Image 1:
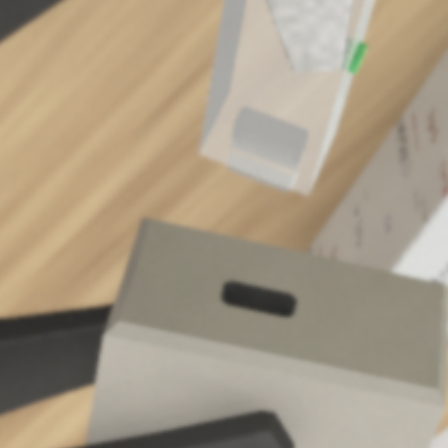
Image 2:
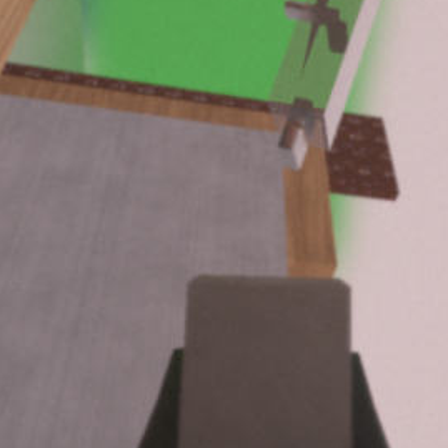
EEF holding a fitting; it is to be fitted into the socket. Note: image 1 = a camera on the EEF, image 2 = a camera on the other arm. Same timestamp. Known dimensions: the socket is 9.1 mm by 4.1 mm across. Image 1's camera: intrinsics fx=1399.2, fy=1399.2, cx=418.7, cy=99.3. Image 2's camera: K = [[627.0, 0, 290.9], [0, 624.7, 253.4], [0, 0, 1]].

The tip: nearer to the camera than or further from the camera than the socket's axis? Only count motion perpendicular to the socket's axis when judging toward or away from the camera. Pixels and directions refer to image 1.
Nearer

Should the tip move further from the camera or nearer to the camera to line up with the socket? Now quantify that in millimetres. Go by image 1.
1.9 mm further

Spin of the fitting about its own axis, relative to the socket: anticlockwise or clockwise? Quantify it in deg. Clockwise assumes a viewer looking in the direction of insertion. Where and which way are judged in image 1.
10 degrees clockwise

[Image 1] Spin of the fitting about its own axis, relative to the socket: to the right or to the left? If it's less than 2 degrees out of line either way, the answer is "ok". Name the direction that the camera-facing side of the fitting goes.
Left

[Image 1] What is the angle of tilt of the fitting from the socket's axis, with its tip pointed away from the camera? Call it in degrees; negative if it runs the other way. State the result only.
17

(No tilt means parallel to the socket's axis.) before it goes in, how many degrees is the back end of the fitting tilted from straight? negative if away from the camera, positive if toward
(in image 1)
+17°

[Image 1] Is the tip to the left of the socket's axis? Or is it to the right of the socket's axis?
Left

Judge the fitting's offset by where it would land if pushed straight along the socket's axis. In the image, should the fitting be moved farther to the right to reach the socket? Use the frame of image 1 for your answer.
Yes

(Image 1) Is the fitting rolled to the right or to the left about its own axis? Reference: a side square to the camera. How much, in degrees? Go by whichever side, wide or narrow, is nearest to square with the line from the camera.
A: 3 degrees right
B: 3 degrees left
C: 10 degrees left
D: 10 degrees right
C
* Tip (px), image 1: (261, 171)
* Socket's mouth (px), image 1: (258, 299)
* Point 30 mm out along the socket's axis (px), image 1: (307, 110)
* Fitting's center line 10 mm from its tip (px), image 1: (273, 122)
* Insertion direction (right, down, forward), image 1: [-0.25, 0.78, 0.58]
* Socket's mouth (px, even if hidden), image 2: (273, 295)
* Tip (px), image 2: (288, 159)
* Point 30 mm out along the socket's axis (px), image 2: (277, 118)
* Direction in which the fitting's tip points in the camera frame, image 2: [-0.31, 0.92, -0.22]
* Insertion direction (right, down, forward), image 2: [-0.02, 0.97, -0.23]
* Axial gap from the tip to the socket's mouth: 21.4 mm
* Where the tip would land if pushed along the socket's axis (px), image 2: (285, 292)
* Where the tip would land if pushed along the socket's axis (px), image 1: (229, 303)

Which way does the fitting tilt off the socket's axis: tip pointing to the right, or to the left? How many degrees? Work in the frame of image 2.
17 degrees left

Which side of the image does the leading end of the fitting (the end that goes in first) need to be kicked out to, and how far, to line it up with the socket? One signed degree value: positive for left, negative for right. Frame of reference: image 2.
-17°
